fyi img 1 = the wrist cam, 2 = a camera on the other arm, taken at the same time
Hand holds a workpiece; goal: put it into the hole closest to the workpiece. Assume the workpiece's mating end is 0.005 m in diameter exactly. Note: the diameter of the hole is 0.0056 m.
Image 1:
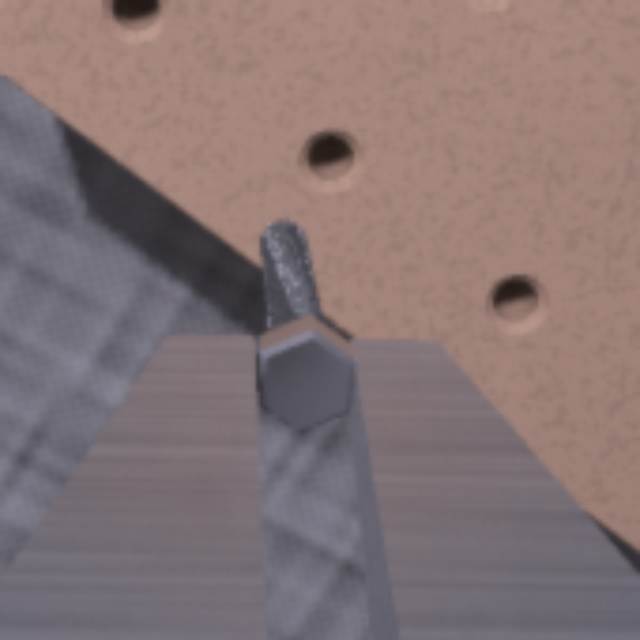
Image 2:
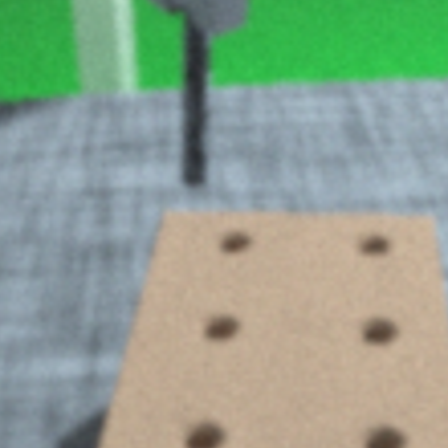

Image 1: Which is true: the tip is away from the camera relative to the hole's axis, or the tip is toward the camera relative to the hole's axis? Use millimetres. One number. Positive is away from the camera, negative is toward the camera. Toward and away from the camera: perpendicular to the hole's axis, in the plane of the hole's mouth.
-1.5
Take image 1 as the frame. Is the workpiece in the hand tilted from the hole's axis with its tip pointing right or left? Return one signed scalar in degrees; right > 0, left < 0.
-1
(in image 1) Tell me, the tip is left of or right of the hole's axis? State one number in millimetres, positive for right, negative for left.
-6.6
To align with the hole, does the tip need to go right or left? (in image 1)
Right
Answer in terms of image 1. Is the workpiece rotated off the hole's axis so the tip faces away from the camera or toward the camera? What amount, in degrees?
Away, 4°
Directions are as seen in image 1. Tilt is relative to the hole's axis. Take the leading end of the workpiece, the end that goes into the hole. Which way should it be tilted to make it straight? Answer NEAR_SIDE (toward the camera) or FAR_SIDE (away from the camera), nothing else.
NEAR_SIDE
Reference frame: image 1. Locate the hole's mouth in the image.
[331, 161]
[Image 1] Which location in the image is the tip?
[283, 242]
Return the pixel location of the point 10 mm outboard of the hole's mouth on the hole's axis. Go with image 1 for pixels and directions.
[337, 190]
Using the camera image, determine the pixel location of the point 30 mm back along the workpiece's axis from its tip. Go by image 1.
[301, 355]
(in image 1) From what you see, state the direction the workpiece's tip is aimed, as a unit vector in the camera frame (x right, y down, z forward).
[-0.02, -0.20, 0.98]
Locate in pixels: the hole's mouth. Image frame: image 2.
[219, 327]
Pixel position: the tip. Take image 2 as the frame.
[194, 182]
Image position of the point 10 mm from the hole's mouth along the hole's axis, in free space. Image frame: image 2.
[217, 281]
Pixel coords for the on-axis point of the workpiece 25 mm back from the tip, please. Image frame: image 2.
[196, 44]
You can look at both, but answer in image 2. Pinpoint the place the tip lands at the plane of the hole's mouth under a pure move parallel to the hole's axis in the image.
[201, 309]
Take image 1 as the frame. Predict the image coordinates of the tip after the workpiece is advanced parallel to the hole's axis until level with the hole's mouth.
[274, 158]
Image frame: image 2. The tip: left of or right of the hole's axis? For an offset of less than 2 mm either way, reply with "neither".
Left
